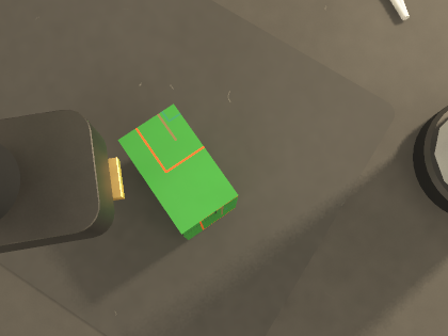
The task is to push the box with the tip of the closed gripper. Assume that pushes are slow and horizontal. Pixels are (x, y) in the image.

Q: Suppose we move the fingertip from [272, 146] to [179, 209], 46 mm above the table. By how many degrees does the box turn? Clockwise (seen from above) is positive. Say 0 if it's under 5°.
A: 54
